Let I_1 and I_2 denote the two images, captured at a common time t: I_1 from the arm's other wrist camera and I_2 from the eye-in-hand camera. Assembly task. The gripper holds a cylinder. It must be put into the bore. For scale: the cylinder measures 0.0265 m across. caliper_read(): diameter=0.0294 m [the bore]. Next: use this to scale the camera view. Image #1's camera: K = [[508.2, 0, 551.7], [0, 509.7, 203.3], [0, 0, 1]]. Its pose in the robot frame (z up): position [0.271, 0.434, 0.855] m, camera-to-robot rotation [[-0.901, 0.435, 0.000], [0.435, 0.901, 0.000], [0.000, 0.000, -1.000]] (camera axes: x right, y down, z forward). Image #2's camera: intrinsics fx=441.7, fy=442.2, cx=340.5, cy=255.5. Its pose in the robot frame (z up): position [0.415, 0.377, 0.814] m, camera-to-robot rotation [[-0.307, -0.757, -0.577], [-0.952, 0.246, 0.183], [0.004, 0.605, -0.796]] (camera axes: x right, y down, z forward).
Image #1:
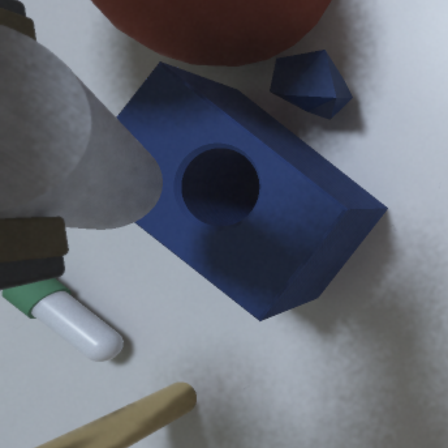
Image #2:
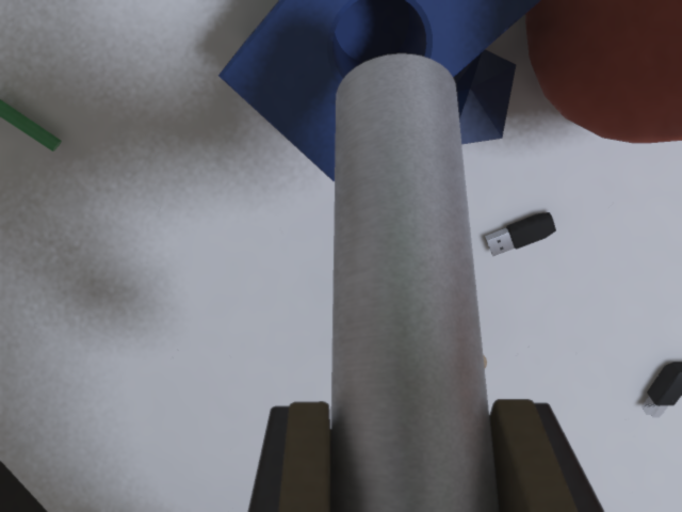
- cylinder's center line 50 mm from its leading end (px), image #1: [47, 156]
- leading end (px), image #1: [102, 181]
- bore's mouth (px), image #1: [217, 187]
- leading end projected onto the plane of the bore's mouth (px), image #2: [379, 49]
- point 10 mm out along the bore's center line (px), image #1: [198, 186]
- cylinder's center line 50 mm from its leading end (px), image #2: [404, 322]
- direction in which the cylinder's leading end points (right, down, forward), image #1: [-0.53, 0.06, 0.84]
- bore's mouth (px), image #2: [379, 48]
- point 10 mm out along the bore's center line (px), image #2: [382, 56]
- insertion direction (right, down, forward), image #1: [0.00, 0.00, 1.00]

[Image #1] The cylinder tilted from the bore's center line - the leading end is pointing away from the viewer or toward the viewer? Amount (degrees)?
away, 32°
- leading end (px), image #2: [395, 100]
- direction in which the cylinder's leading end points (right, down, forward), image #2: [0.01, -0.94, 0.35]

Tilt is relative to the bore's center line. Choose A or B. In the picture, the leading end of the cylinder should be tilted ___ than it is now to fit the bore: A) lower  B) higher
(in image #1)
B

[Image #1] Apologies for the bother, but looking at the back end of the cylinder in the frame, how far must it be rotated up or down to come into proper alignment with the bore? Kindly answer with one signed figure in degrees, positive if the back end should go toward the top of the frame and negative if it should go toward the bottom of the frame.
-5°
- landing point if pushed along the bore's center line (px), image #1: [218, 187]
